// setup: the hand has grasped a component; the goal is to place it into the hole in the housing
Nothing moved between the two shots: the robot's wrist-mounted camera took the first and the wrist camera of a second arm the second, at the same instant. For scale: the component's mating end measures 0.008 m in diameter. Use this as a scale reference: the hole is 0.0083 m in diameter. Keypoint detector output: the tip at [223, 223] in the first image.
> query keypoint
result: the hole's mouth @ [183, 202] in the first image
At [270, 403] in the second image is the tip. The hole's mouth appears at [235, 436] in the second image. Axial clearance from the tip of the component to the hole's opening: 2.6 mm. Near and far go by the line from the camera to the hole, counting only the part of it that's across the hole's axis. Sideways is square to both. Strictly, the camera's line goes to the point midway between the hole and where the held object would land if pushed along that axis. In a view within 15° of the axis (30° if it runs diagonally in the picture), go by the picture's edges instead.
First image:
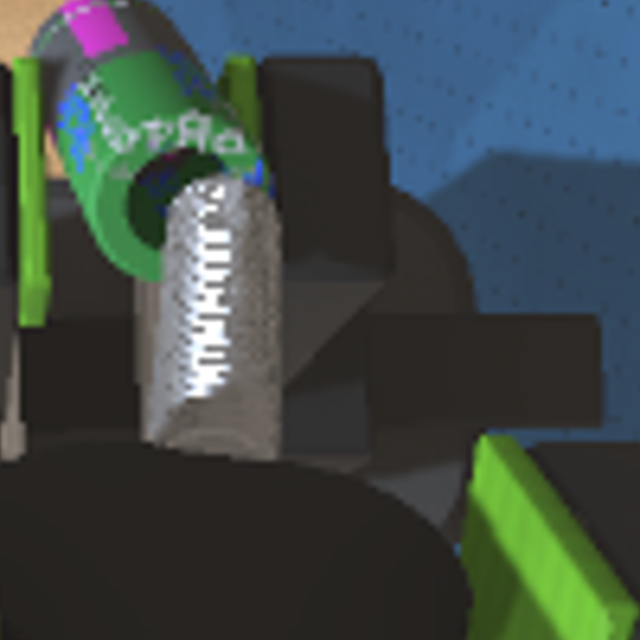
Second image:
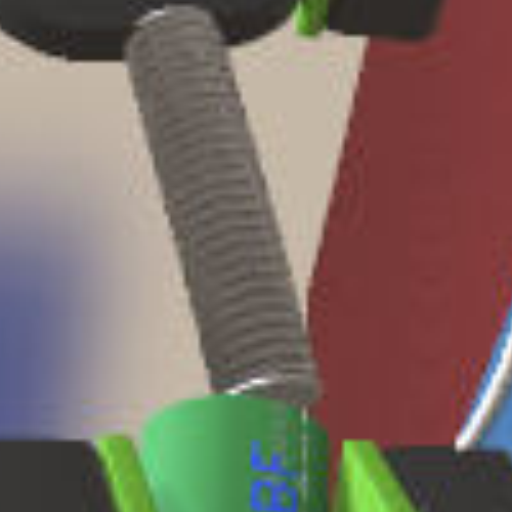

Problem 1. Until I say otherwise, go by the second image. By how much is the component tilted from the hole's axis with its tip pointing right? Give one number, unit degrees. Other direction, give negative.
14
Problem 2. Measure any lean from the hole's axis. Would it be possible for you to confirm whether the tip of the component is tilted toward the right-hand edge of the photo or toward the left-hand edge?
It is tilted toward the right-hand edge.
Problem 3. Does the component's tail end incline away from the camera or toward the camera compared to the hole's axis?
Toward
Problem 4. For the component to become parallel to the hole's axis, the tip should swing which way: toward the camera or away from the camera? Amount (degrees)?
6° toward
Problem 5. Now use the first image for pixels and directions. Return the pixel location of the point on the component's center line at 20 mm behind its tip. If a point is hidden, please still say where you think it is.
[217, 377]
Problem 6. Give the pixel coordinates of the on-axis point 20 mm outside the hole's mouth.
[257, 338]
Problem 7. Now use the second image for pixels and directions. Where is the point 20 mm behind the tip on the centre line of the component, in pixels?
[206, 160]
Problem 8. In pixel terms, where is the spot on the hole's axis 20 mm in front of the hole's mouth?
[240, 197]
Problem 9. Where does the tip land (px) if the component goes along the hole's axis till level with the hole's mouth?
[269, 436]
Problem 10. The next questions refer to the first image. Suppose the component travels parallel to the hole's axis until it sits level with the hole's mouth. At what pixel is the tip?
[214, 208]
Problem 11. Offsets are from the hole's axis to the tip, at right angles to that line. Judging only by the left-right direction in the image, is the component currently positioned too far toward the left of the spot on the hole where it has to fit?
No
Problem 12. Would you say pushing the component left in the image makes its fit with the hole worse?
No
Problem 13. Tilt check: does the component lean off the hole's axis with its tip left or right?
Right
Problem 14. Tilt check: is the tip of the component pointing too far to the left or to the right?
right
